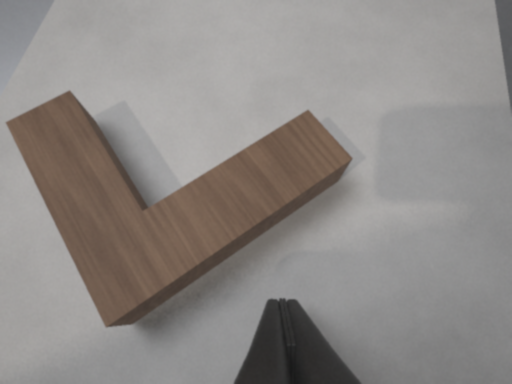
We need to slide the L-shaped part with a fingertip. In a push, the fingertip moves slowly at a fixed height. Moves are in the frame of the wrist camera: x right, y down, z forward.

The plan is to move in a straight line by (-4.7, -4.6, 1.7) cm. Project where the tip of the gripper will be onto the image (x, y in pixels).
(172, 199)

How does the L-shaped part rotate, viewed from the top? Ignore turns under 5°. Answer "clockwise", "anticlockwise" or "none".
none
